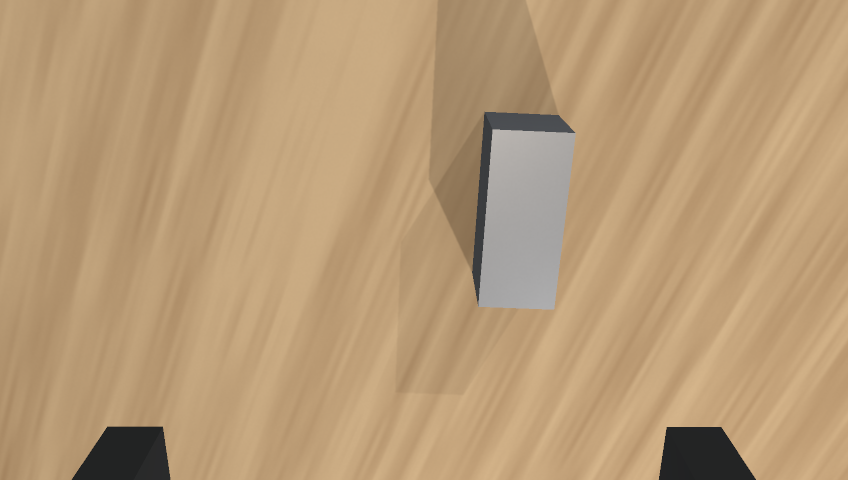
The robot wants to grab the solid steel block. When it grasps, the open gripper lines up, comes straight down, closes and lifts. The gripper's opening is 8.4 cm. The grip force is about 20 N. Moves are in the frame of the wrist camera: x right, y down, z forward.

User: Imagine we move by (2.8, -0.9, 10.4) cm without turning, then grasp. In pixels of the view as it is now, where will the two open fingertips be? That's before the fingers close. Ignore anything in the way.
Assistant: (376, 325) and (642, 325)

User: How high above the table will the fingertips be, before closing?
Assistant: 1.4 cm

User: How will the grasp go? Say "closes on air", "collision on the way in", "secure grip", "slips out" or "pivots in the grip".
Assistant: closes on air
